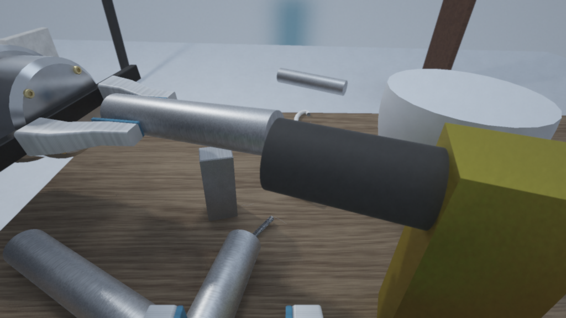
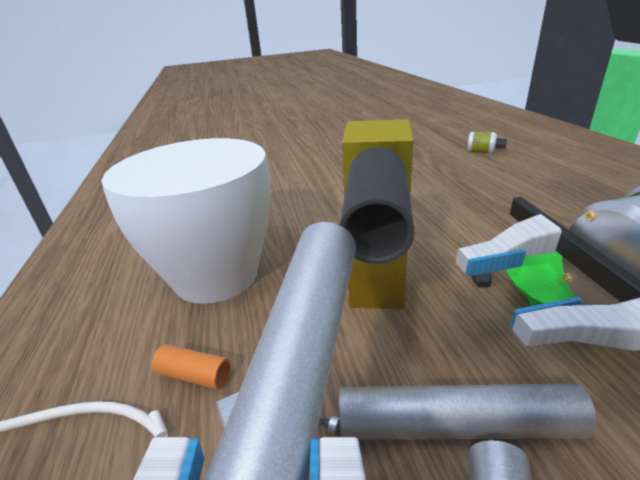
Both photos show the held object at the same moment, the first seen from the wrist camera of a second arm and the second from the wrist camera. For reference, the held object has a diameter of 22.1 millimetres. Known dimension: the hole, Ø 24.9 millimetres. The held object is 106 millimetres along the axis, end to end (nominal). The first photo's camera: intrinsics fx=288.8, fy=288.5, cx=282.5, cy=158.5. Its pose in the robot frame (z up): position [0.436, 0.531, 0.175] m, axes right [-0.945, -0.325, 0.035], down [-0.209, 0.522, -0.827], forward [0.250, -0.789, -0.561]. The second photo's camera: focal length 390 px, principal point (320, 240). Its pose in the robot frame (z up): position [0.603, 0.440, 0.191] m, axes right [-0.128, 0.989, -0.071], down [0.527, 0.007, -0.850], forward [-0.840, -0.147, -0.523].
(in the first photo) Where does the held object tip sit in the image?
(275, 134)

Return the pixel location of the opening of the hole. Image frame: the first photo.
(274, 154)

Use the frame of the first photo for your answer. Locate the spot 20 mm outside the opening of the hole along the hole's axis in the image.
(229, 144)

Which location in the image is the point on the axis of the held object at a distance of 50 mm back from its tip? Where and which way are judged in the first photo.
(190, 122)

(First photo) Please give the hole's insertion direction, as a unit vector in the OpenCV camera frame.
[0.95, 0.21, -0.25]

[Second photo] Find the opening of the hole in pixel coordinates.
(376, 233)

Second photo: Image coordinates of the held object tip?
(327, 245)

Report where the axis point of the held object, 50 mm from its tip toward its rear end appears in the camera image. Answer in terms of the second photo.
(295, 351)

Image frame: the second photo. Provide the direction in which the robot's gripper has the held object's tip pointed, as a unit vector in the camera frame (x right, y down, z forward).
[0.21, -0.62, 0.76]

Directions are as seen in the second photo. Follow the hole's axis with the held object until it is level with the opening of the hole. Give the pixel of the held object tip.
(329, 236)

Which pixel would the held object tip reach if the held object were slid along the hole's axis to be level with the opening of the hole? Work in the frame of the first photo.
(288, 136)

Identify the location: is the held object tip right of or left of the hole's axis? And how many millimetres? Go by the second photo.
left, 18 mm

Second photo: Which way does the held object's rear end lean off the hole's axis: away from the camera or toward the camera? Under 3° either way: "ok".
away

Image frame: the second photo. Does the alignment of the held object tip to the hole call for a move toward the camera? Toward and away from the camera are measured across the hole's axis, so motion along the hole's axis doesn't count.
yes

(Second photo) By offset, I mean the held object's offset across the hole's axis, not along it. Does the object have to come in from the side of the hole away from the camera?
Yes

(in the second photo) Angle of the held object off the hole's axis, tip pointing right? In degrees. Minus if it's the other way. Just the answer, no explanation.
+4.2

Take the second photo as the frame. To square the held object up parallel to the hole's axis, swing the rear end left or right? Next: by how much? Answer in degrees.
right, 4.2°

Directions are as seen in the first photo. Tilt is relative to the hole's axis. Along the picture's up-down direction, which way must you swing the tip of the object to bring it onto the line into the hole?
Downward

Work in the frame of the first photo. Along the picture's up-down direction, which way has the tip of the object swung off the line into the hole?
Upward
